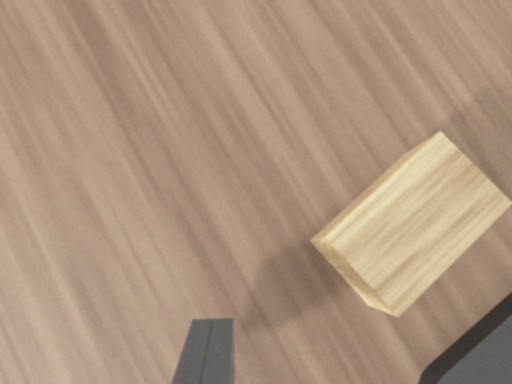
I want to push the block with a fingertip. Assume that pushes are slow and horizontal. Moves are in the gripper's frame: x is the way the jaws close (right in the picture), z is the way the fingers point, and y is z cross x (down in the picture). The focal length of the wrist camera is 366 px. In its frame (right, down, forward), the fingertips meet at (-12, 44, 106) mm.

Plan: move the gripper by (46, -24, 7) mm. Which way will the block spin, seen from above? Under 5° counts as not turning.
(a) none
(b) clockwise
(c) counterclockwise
a

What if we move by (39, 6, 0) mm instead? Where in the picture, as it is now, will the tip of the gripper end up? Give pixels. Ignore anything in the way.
(346, 359)

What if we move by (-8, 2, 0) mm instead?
(187, 354)

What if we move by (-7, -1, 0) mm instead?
(190, 342)
